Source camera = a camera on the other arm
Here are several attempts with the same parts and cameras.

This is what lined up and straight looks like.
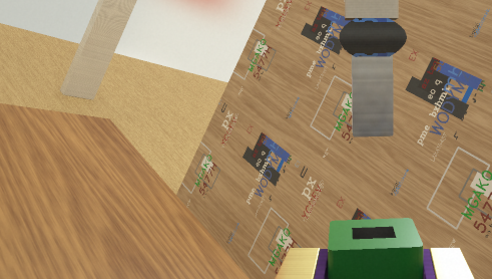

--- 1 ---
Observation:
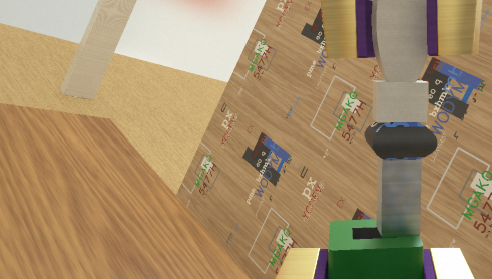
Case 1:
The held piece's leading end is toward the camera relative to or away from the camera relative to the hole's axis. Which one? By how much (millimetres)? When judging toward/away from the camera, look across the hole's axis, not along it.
Toward, 0.1 mm

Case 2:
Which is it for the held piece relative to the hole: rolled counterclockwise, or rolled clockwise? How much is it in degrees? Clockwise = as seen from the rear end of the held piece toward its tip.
Counterclockwise, 6°

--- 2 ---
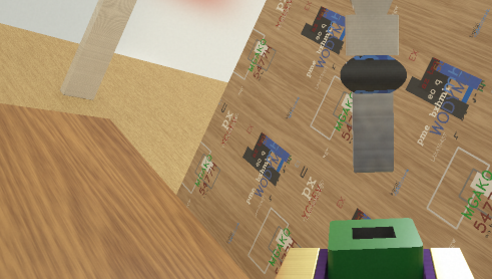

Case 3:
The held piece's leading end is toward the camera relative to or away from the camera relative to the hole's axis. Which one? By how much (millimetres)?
0.0 mm

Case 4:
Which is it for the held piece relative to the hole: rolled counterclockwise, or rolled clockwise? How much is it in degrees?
0°

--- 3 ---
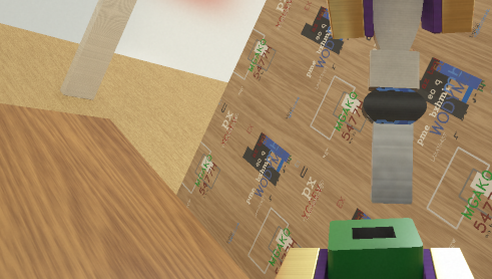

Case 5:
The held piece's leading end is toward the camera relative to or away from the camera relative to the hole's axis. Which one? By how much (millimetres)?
Toward, 1.3 mm

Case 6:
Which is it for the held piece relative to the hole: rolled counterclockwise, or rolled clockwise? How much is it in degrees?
Clockwise, 1°
